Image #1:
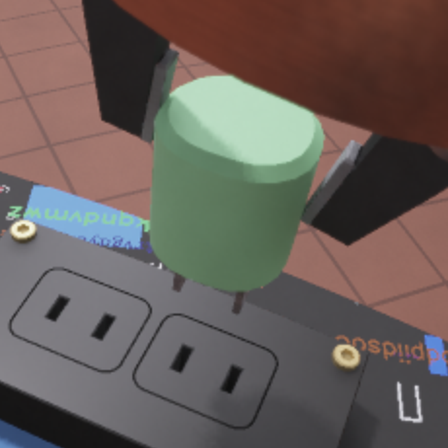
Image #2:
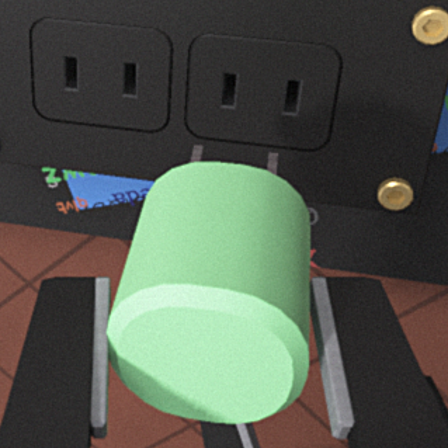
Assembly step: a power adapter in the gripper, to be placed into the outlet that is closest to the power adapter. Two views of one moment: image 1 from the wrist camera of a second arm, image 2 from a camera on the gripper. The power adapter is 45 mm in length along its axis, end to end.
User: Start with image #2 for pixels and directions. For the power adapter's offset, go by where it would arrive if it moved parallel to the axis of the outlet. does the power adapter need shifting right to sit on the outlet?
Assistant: yes
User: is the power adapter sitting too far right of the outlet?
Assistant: no
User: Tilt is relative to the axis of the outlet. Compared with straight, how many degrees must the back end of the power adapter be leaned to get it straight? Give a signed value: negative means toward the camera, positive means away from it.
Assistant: -3°
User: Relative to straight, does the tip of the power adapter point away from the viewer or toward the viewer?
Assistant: toward
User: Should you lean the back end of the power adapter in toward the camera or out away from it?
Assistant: toward
